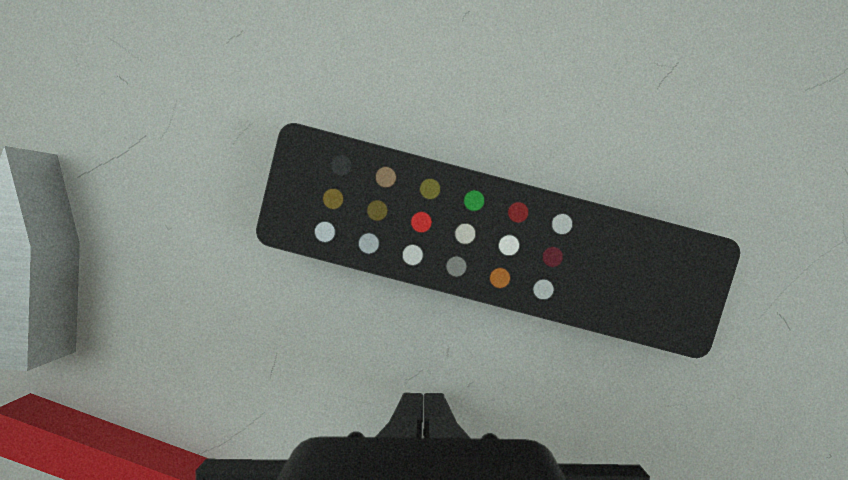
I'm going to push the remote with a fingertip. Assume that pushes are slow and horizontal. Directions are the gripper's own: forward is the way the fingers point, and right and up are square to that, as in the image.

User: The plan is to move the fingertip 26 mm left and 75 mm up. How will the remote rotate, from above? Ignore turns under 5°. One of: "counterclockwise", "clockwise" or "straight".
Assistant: clockwise

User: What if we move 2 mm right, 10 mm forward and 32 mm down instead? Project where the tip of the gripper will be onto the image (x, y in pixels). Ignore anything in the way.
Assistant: (426, 467)
